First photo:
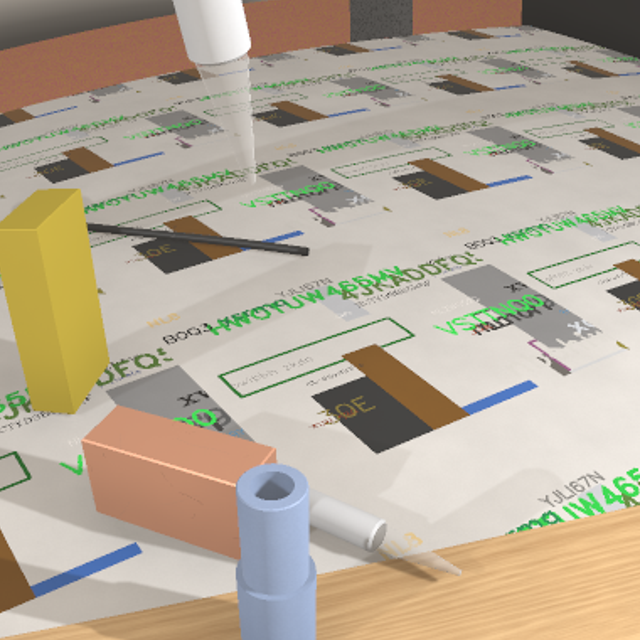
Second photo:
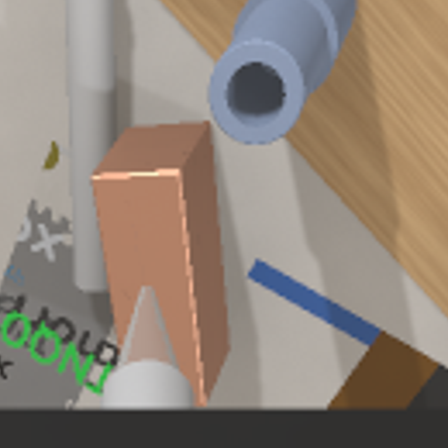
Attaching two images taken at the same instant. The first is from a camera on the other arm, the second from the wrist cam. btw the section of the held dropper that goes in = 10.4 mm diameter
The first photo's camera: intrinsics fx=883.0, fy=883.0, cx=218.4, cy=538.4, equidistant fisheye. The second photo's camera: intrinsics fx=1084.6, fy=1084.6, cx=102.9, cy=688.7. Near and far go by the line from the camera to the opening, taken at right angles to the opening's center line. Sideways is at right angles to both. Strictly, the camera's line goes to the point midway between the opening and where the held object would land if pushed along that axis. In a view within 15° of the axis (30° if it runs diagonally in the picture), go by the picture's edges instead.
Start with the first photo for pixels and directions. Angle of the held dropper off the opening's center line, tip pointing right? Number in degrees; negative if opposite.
7.6
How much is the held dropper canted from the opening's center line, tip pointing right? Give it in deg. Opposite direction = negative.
7.6
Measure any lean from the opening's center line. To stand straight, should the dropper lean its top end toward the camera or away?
away
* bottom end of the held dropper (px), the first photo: (251, 182)
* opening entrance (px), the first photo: (272, 485)
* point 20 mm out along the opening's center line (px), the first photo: (269, 424)
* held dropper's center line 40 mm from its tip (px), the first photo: (211, 15)
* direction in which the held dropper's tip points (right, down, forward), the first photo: [0.21, 0.54, 0.82]
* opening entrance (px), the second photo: (255, 95)
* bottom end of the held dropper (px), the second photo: (147, 292)
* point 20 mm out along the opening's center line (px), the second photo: (235, 130)
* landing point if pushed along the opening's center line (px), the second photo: (254, 101)
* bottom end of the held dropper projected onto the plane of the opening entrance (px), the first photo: (268, 483)
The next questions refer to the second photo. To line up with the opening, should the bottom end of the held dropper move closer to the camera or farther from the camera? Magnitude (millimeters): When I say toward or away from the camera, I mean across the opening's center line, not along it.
closer, 1.1 mm
